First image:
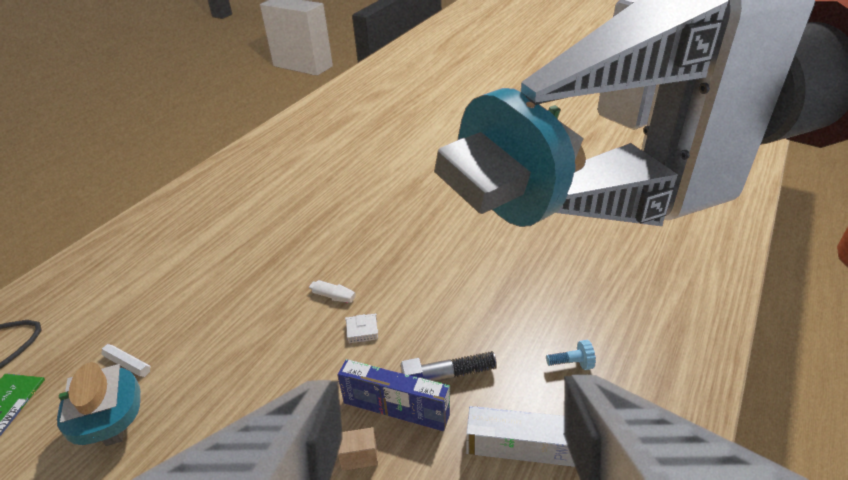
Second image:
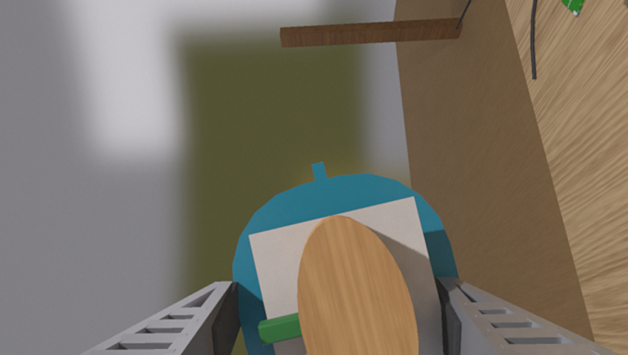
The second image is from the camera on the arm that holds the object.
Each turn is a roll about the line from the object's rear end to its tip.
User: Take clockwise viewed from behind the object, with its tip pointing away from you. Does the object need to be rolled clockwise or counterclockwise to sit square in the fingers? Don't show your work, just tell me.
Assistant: clockwise

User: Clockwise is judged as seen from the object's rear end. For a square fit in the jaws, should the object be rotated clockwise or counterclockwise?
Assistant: clockwise
